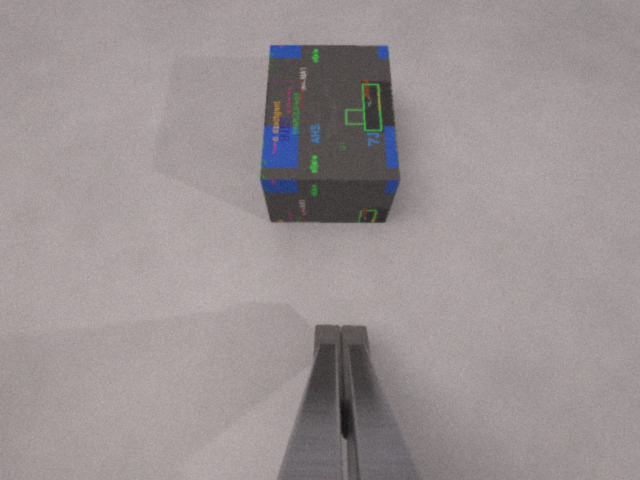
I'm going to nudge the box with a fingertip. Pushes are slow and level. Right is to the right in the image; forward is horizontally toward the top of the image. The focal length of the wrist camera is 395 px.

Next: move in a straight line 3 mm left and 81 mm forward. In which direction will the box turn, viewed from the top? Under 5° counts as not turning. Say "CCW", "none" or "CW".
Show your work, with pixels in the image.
The push goes from [339, 343] to [329, 158].
In the image, it goes mostly up.
The center of mass is at [328, 135]. Projected to the push's height, it's at [328, 142].
The push's line passes through the center of mass.
Pushing up, through the center of mass, slides it with almost no turn.
Answer: none
